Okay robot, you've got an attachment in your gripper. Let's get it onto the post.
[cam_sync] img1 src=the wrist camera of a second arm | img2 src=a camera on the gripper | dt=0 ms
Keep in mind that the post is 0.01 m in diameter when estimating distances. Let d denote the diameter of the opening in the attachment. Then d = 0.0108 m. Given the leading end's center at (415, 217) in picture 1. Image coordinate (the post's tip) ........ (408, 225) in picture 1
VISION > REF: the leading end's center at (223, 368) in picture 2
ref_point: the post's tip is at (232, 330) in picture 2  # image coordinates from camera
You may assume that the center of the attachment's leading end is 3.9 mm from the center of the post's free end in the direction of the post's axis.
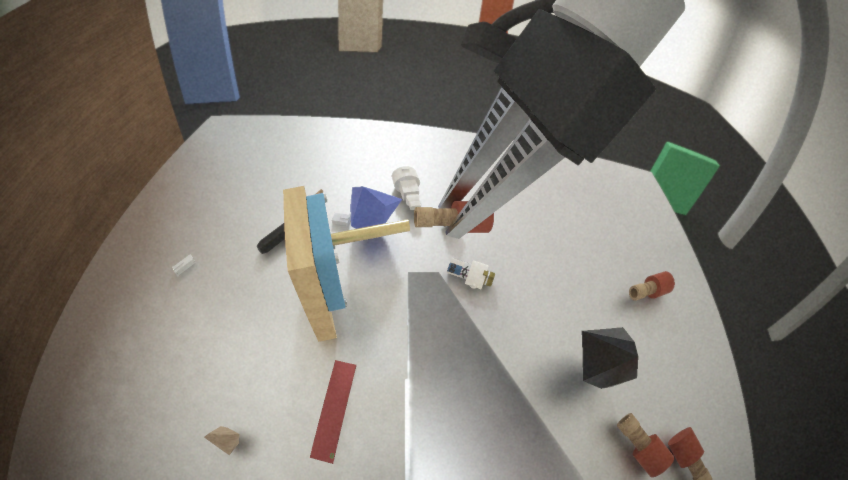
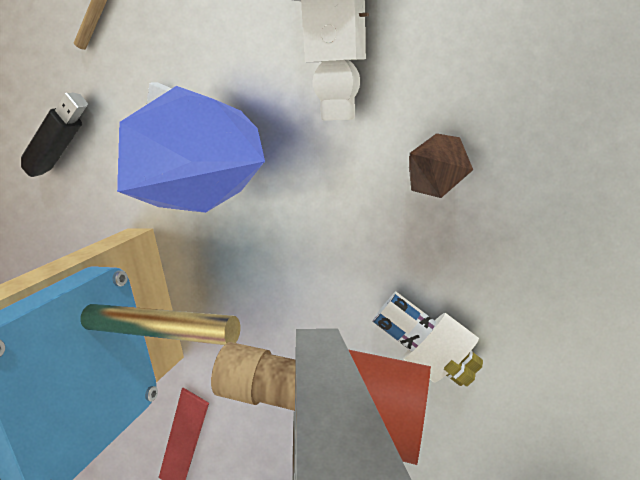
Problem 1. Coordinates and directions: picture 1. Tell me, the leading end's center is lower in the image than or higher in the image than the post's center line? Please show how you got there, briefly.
Leading end at (415, 217), post at (408, 225)
Gap along the axis ≈ 3.9 mm
Pushed straight on, it lands at (410, 218)
Its miss has a component of 6.7 px toward the top of the picture
Scale that way ≈ 1.24 px/mm
Offset = 6.7 / 1.24 = 5.4 mm
=> higher
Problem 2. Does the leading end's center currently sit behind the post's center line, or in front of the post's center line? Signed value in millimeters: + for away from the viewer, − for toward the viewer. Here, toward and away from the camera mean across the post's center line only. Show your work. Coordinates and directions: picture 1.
Picture 1: leading end at (415, 217), post at (408, 225)
Picture 2: leading end at (223, 368), post at (232, 330)
Let g be the gap along the axis, d the offset away from picture 1's camera, and s the offset downward in picture 1
s ≈ -5.4 mm
In picture 1 it looks 6.9 mm out along the axis: 0.97 g - 0.23 d = 6.9
In picture 2 it looks 11.6 mm across the axis (down is positive): -0.97 d + 0.26 s = 11.6
Solving: g = 3.9 mm, d = -13.4 mm
=> -13.4
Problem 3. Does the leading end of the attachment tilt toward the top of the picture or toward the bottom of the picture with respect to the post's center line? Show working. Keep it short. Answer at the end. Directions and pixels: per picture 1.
Leading end at (415, 217)
30 mm back along its center line: (452, 217)
If it were straight, that would be at (450, 211)
The difference has a component of 6.3 px toward the bottom of the picture
At about 1.23 px/mm, that's 6.3 / 1.23 = 5.1 mm
Its rear end leans asin(5.1 / 30) = 10° that way, so its leading end points toward the top of the picture
=> up
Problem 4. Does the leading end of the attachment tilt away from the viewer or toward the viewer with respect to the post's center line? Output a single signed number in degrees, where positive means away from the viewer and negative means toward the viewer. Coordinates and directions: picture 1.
3
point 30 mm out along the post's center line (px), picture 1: (442, 219)
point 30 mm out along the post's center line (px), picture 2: (315, 339)
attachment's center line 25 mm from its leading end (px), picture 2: (299, 385)
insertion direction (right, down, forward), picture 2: [-0.93, -0.01, 0.37]
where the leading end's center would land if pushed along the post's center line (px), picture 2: (212, 366)
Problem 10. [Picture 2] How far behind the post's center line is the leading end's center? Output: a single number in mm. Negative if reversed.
-8.2
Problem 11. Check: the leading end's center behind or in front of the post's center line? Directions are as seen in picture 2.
in front
